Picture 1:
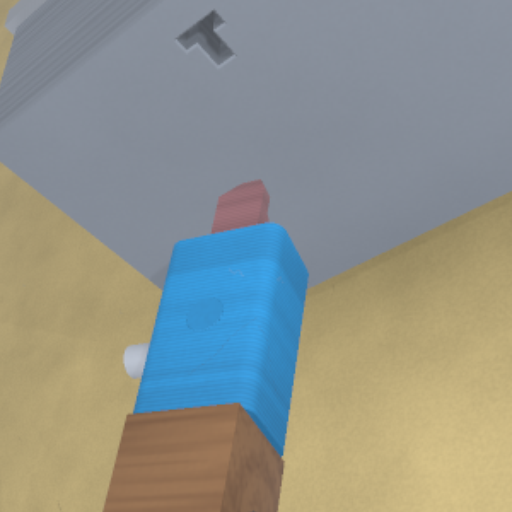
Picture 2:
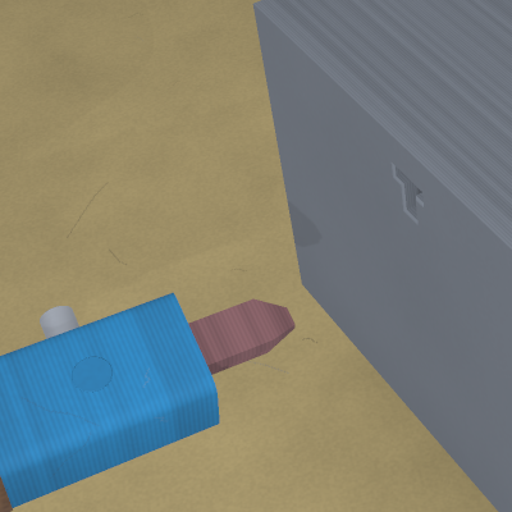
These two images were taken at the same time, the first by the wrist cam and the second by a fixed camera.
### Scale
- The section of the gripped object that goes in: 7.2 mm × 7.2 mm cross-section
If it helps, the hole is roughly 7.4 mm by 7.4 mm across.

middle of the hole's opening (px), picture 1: (210, 44)
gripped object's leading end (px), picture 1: (255, 188)
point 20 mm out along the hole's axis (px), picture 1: (202, 131)
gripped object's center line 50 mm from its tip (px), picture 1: (196, 493)
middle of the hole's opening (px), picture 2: (408, 197)
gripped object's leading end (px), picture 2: (290, 321)
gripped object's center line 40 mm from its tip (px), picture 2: (6, 431)
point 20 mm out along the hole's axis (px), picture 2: (285, 258)
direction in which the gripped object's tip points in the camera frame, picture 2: [0.87, -0.31, 0.39]
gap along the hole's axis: 21.0 mm
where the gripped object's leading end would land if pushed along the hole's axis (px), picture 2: (415, 256)
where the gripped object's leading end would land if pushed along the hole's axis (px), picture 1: (258, 97)
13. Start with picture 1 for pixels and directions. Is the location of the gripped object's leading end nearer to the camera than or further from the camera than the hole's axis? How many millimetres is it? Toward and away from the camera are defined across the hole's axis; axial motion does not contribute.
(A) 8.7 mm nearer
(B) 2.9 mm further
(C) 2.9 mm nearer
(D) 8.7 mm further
D
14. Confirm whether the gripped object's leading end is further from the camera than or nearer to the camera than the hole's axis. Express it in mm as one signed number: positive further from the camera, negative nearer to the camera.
8.7
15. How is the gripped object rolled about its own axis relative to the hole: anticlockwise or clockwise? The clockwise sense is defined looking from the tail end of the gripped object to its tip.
clockwise
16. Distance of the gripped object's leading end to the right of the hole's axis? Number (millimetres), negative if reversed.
8.0
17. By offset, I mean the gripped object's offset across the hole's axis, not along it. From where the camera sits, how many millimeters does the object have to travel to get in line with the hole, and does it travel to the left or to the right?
8.0 mm, to the left
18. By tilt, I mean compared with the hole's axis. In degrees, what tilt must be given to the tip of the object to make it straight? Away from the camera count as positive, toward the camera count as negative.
+3°
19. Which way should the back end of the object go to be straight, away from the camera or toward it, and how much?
Toward the camera, 3 degrees.
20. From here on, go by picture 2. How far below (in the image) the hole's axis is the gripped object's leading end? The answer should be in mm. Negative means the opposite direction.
8.1
